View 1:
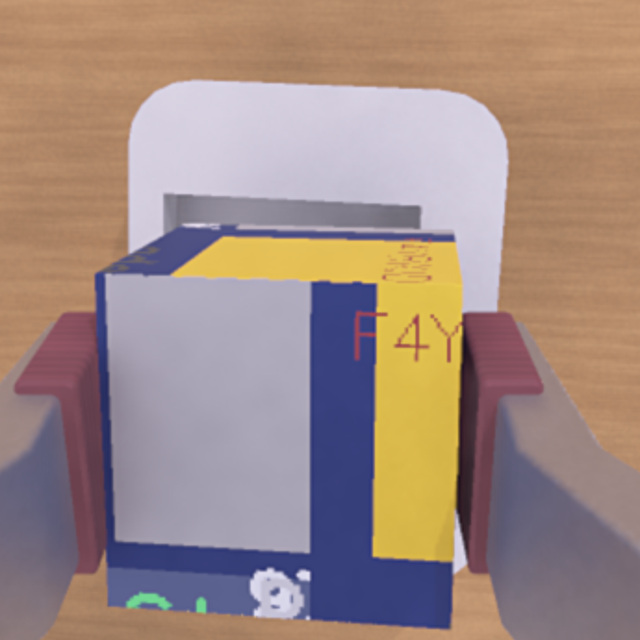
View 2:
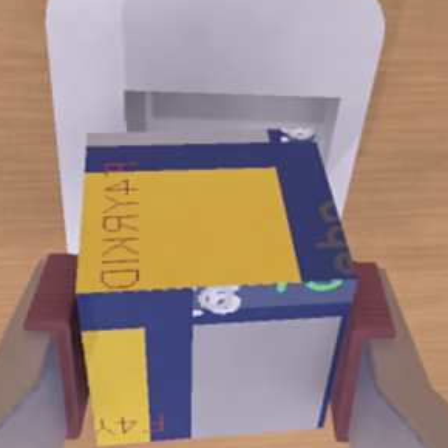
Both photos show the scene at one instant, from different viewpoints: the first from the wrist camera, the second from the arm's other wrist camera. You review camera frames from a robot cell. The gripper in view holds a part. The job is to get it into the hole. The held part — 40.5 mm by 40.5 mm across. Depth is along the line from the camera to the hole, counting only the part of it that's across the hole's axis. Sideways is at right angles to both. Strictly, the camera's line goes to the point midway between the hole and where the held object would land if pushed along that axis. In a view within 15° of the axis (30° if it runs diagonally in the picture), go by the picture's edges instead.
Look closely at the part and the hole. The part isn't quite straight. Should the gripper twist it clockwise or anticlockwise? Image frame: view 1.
clockwise
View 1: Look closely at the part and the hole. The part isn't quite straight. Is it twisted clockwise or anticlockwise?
anticlockwise
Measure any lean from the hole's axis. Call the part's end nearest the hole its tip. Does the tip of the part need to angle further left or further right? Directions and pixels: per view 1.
Further left
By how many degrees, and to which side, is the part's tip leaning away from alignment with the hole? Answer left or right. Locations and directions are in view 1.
2 degrees, right
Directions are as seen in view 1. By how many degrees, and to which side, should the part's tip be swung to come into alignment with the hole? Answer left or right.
2 degrees, left
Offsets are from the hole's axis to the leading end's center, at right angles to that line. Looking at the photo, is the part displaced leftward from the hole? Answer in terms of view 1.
No
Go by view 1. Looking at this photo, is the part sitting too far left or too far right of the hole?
It's sitting too far right.
